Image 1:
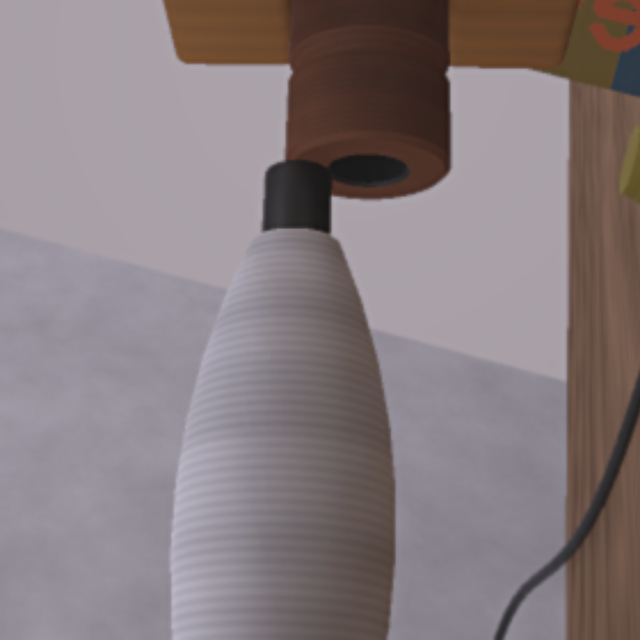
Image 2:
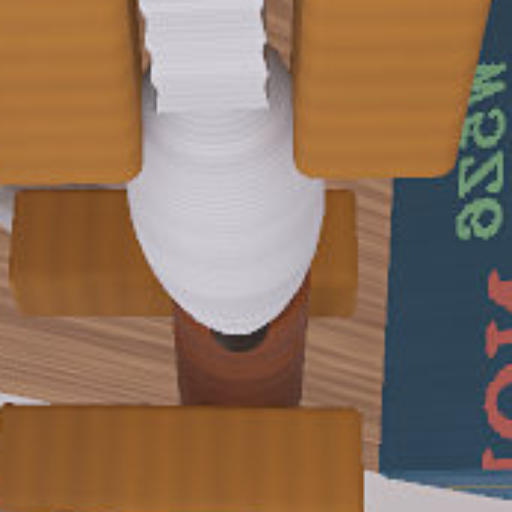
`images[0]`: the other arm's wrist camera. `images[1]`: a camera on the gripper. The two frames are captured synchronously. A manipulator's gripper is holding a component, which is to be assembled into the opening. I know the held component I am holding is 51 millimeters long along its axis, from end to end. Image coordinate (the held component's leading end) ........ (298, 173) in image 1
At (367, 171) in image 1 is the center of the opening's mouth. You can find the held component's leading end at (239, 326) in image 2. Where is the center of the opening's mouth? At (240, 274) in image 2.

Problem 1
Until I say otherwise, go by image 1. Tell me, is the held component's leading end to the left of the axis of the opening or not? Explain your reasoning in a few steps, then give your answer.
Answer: Tip at (298, 173), opening at (367, 171)
Gap along the axis ≈ 0.2 mm
Pushed straight in, it lands at (298, 170)
Its miss has a component of 69.2 px left
Scale that way ≈ 16.36 px/mm
Offset = 69.2 / 16.36 = 4.2 mm
Final answer: yes

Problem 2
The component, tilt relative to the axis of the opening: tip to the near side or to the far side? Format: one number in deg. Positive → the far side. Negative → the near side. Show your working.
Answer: If it were straight, the component would be seen about 67° from end-on
It's seen about 65° from end-on
Its rear end leans 67 - 65 = 2° to the near side, so its tip points to the far side
Final answer: +2
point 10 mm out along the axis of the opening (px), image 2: (240, 210)
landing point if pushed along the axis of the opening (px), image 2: (239, 328)

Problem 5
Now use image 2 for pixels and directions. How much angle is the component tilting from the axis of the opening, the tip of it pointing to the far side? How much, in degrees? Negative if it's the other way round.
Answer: 0
